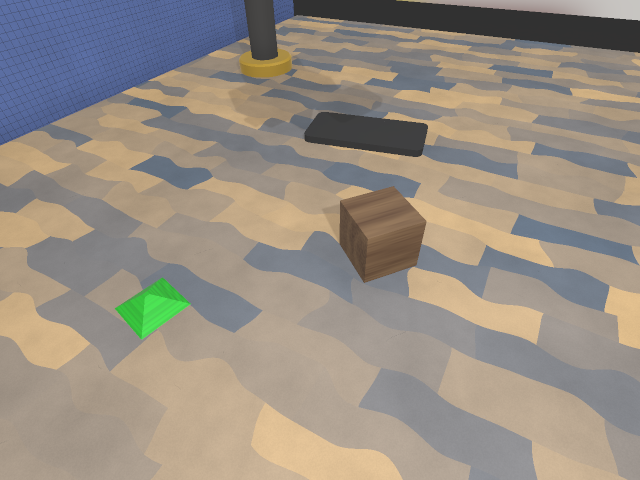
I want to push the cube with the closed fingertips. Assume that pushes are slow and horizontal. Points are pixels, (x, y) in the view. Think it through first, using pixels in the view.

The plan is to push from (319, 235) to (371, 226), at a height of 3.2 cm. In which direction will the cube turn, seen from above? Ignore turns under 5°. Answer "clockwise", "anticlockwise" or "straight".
Center of mass: (379, 233)
The line of the push goes through the center of mass.
That leaves almost no lever to turn it.
Answer: straight
